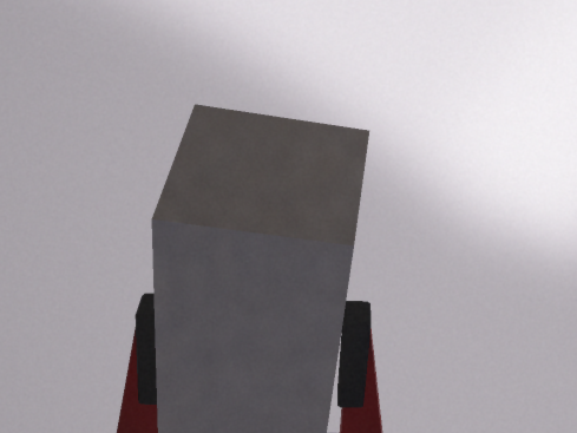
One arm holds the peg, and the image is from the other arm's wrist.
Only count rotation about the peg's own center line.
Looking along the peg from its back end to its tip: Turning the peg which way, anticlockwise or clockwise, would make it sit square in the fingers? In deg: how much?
5° clockwise
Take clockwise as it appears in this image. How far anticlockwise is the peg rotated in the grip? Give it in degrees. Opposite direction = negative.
-5
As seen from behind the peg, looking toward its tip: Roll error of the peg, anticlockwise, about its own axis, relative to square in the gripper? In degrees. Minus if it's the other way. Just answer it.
+5
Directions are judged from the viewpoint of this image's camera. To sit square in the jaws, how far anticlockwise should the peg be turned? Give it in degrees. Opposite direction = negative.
+5
